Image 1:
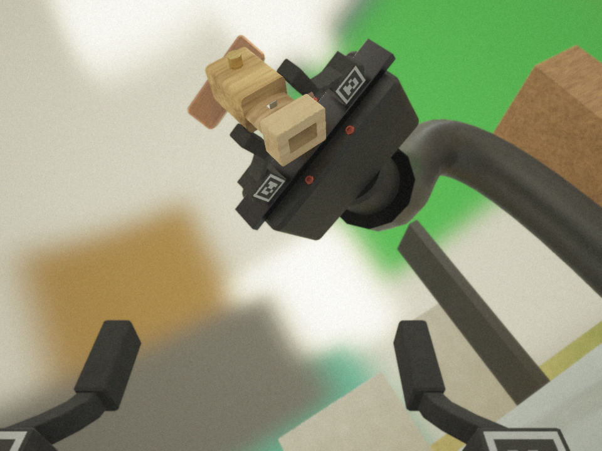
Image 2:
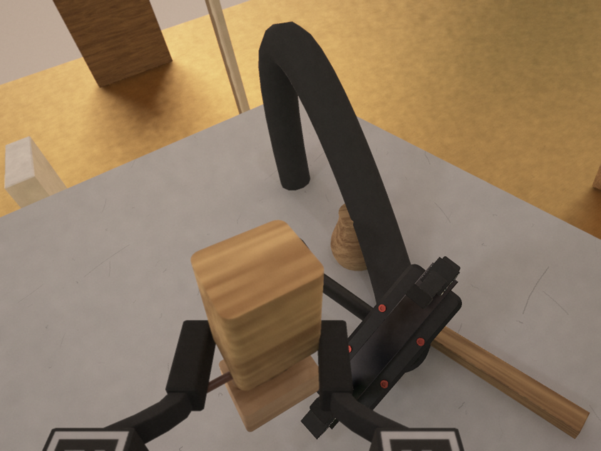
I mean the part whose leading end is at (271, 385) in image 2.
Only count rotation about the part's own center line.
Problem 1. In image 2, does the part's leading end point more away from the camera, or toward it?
Away
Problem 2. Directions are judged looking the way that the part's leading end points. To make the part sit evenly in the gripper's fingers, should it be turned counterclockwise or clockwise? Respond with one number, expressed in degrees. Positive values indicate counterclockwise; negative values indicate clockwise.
-31
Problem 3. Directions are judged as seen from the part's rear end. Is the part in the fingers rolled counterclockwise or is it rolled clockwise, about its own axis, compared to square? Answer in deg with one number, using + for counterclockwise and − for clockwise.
31
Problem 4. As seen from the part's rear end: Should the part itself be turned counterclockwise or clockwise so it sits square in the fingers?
Clockwise
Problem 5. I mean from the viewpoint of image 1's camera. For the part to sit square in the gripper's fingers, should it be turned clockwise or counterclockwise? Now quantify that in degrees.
31 degrees counterclockwise
